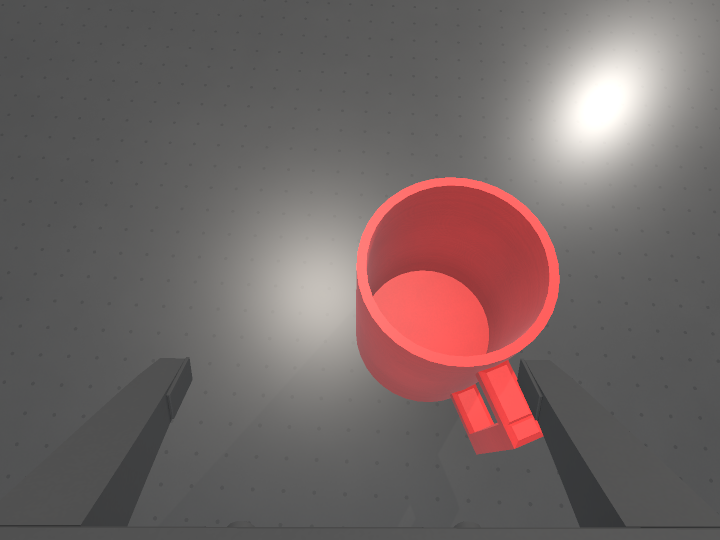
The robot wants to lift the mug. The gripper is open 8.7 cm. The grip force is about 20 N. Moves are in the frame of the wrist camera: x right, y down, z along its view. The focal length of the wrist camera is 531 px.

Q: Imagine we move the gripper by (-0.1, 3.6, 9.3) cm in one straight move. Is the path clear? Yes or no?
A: No

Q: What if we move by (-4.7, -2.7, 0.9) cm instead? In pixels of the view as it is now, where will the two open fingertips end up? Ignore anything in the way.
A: (36, 265) and (344, 267)

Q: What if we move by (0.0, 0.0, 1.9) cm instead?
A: (211, 356) and (499, 357)
